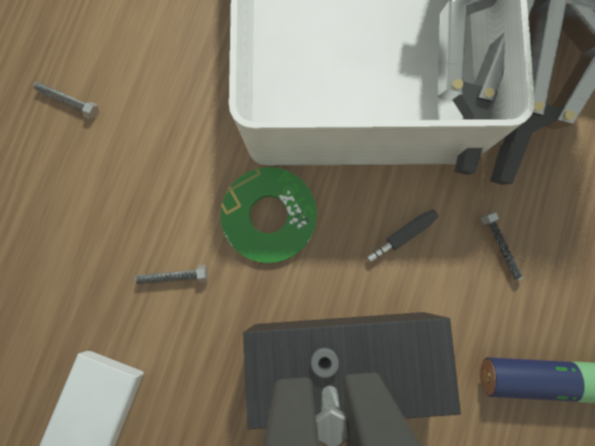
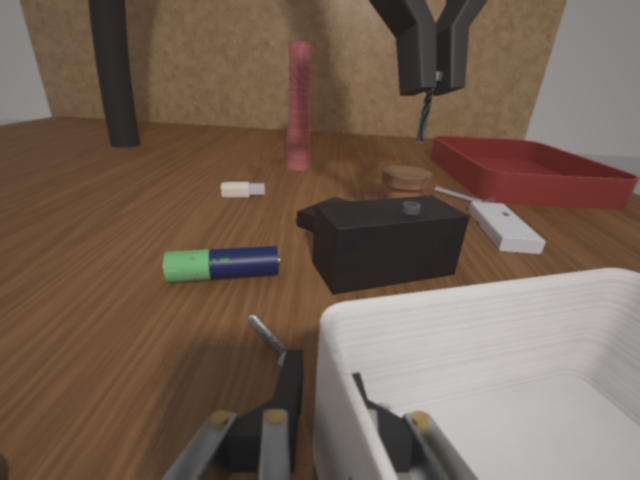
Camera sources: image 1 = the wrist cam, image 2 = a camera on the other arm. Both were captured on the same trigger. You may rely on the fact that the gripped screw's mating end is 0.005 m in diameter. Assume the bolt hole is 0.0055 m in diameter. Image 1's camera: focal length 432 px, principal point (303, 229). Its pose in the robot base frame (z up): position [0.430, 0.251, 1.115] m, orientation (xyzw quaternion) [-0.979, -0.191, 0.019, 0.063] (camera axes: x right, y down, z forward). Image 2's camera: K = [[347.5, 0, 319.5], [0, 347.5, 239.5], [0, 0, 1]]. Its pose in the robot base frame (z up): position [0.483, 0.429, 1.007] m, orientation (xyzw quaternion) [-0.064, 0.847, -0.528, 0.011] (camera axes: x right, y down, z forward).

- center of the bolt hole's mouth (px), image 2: (411, 204)
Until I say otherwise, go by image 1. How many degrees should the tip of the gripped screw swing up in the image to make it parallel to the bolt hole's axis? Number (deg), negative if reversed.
+0.4
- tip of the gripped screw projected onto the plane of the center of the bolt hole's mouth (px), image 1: (325, 371)
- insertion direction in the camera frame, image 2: [-0.05, 0.90, 0.44]
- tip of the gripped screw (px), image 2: (419, 141)
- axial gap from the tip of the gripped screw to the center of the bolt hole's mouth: 36.4 mm
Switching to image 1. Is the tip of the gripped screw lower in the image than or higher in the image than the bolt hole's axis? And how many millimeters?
3.0 mm lower
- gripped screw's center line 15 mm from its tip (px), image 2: (425, 113)
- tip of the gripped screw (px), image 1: (329, 393)
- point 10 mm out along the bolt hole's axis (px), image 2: (414, 188)
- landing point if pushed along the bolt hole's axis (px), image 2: (409, 202)
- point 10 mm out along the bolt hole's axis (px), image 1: (325, 368)
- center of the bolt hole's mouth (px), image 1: (324, 363)
